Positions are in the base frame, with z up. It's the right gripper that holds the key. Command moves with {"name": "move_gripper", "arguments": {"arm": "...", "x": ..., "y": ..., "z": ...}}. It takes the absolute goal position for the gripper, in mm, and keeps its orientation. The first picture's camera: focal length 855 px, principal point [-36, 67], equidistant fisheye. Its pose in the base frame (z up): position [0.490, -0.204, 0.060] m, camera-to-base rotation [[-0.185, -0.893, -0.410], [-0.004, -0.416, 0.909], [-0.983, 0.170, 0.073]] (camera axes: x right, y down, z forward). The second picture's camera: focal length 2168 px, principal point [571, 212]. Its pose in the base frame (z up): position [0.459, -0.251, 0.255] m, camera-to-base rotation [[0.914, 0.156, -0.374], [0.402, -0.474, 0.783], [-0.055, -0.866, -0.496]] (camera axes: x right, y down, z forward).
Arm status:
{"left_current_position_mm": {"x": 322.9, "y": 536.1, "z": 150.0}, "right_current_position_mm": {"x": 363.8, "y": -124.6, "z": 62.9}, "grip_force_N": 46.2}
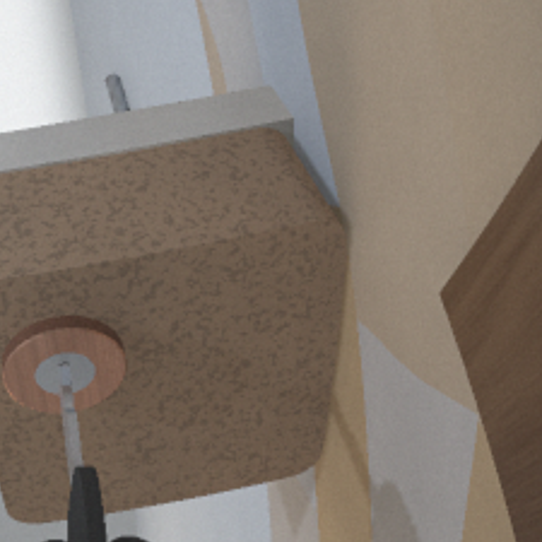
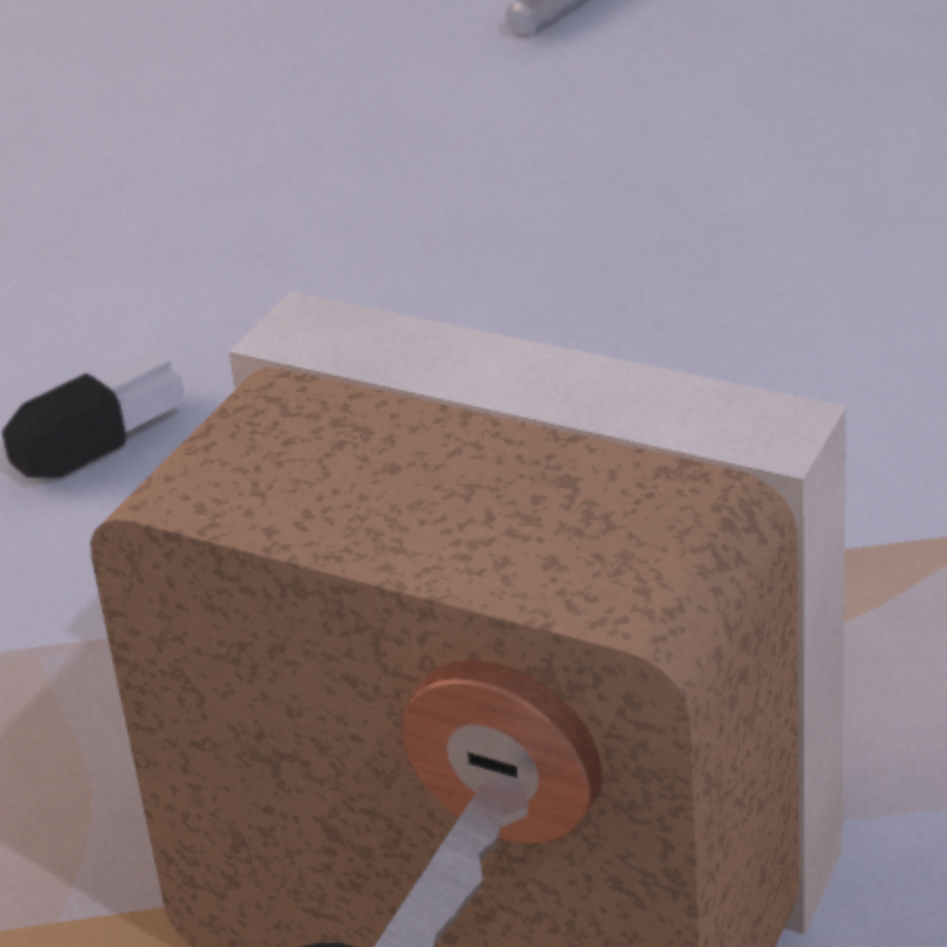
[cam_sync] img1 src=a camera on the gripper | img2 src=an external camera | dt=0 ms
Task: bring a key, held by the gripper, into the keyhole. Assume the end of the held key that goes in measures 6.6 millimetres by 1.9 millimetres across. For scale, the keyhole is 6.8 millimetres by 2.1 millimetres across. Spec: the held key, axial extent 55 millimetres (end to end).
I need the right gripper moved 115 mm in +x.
{"name": "move_gripper", "arguments": {"arm": "right", "x": 478.8, "y": -124.6, "z": 62.9}}
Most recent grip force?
46.2 N
